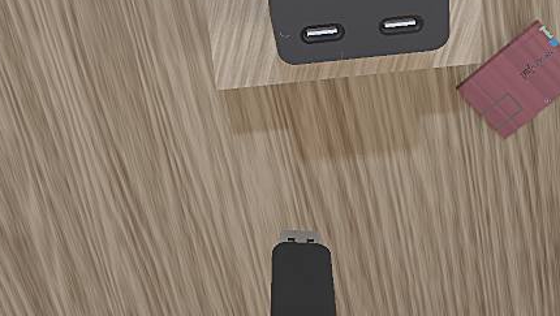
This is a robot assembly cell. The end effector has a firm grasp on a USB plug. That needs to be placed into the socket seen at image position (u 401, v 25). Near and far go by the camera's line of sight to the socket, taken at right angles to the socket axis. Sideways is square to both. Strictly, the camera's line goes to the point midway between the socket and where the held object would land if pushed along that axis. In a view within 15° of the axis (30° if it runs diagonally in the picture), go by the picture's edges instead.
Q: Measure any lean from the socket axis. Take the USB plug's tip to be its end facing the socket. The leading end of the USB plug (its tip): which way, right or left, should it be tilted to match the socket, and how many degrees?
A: Left, 5°

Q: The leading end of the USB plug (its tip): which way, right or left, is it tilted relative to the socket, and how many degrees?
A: Right, 5°

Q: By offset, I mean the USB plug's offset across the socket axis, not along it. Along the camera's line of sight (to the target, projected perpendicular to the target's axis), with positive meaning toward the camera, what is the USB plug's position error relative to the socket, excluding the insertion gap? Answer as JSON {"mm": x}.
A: {"mm": -22.3}

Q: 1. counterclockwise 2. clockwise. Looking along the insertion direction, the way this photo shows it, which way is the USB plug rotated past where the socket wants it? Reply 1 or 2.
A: 2

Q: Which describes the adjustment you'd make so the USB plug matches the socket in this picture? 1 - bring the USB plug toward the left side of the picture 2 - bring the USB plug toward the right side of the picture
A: 2

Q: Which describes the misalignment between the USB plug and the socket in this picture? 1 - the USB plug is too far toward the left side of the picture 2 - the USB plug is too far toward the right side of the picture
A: 1
